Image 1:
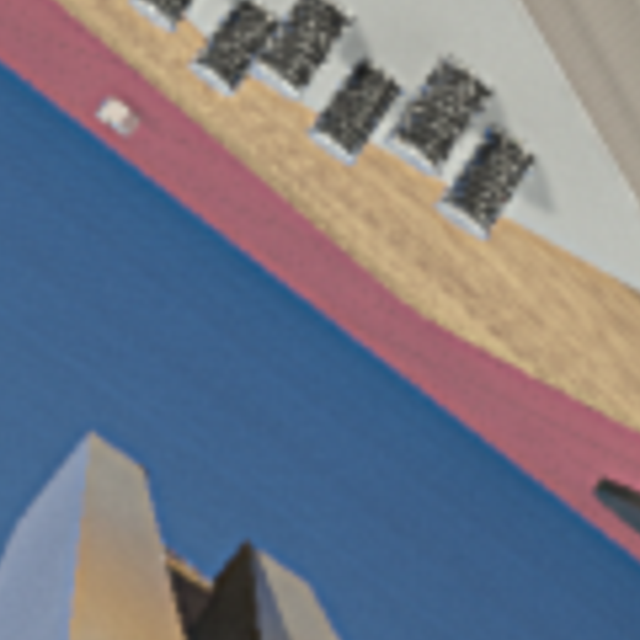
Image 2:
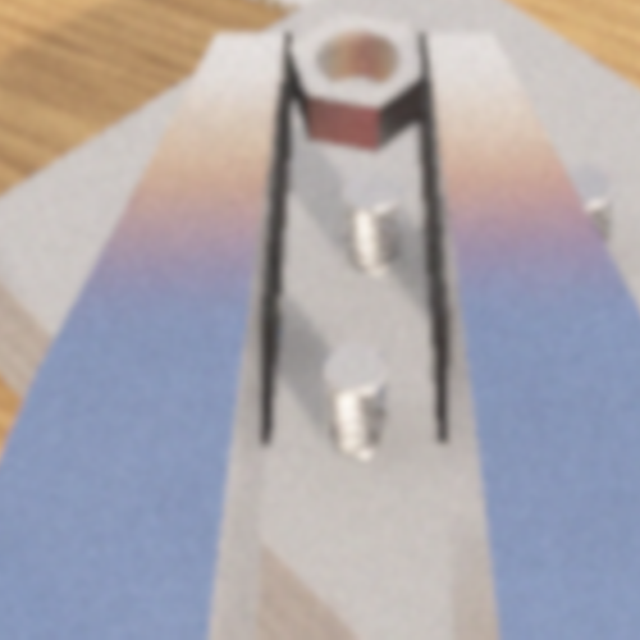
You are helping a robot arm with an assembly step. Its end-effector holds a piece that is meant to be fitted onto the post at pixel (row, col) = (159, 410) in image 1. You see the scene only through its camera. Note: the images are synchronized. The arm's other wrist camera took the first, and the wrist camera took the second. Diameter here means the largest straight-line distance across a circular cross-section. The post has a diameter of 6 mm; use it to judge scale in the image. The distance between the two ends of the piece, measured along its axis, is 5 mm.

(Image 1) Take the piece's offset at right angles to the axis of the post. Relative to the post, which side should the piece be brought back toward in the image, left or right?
Left
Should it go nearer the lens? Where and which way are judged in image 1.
No
